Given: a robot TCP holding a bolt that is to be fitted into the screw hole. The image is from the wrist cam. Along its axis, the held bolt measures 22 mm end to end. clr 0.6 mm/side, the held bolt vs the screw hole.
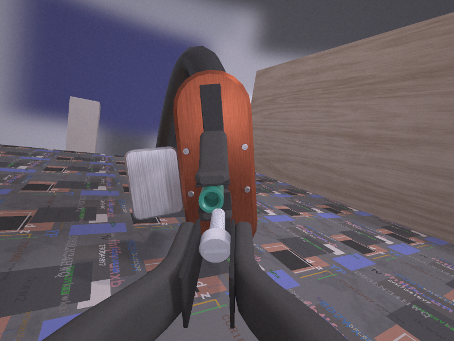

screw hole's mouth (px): (211, 201)
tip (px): (218, 213)
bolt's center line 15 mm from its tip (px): (216, 236)
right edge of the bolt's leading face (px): (225, 214)
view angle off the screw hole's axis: 20 degrees
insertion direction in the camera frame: [-0.04, -0.18, 0.98]
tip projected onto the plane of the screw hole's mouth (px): (218, 205)
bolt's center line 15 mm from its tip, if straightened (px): (217, 230)

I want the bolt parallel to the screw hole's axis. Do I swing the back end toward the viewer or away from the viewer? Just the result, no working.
toward

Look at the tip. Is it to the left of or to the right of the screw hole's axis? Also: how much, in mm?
3.9 mm right

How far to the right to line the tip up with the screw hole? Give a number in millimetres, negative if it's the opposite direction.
-3.9

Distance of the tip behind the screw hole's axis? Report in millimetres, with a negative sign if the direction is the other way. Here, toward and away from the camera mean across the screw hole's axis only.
1.8

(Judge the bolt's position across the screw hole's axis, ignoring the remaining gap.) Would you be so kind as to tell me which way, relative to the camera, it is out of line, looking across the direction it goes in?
Away from the camera
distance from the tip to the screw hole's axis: 4.3 mm
